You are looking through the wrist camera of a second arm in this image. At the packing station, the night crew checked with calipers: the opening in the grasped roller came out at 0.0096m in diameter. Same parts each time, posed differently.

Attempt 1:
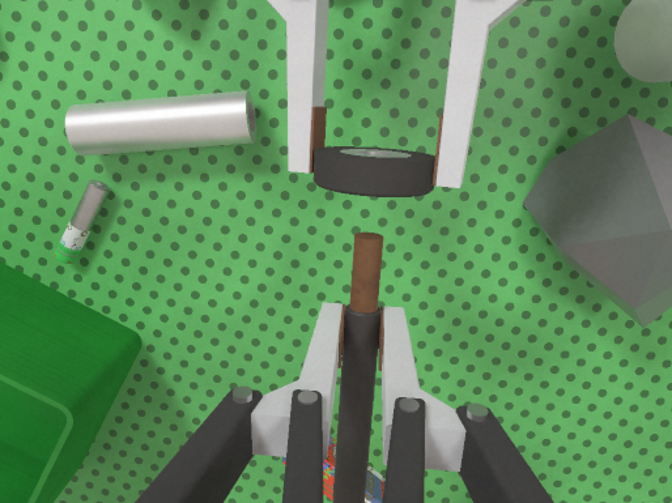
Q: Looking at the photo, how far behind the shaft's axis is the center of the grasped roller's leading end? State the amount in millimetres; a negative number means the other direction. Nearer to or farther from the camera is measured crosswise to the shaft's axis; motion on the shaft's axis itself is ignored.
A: 0
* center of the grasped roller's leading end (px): (372, 186)
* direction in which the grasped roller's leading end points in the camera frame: [-0.05, 0.96, 0.27]

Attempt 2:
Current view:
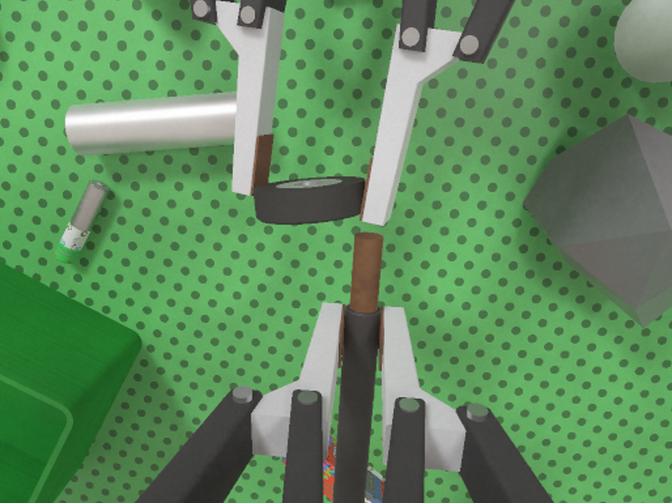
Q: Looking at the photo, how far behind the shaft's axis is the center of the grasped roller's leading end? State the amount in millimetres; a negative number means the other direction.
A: 9
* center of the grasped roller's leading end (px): (311, 213)
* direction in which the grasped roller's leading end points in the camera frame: [0.08, 0.97, 0.22]

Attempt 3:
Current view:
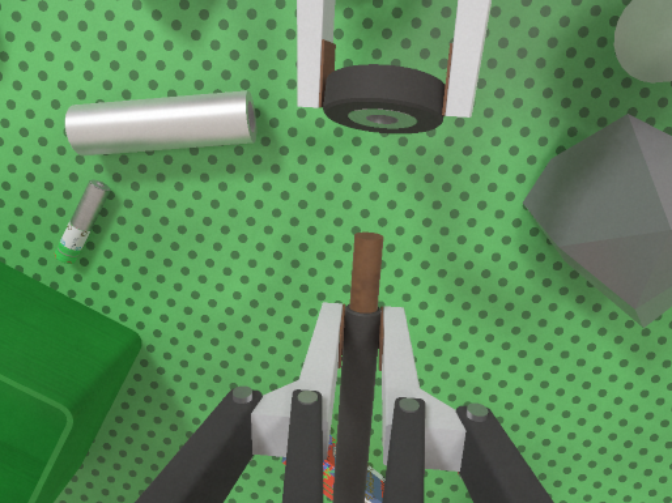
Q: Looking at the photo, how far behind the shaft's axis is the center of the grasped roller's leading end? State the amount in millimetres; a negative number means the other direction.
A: 5
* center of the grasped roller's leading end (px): (382, 119)
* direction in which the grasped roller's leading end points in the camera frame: [-0.11, 0.99, -0.02]

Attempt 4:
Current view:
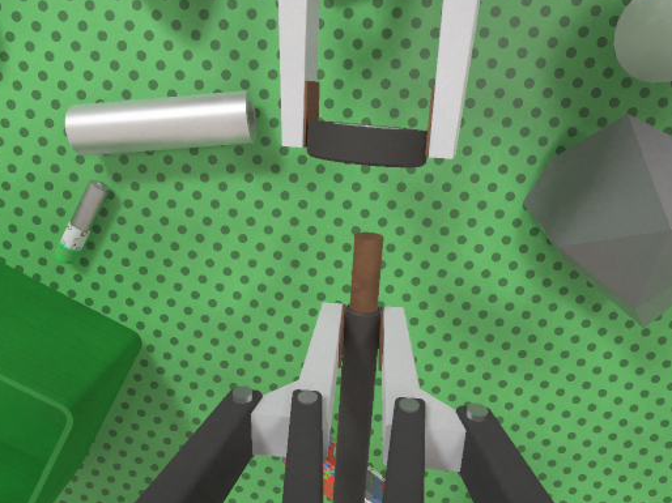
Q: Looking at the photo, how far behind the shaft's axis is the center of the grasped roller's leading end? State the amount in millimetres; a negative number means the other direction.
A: 3
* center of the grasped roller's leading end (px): (365, 159)
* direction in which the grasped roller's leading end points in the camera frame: [-0.09, 0.97, 0.25]

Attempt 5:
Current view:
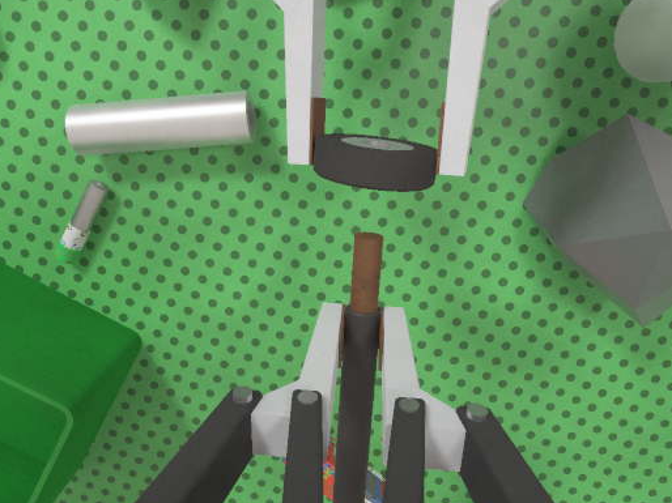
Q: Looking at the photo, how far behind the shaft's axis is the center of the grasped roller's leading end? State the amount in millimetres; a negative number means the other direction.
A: -2
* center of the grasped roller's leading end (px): (373, 177)
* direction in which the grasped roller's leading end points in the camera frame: [-0.10, 0.94, 0.32]

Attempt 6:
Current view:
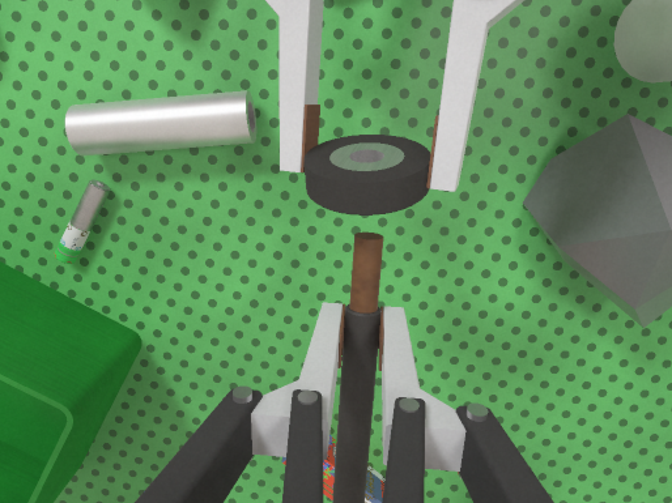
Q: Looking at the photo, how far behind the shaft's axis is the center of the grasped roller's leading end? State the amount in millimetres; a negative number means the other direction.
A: -4
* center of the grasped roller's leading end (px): (367, 187)
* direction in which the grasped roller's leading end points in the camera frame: [0.05, 0.86, 0.52]
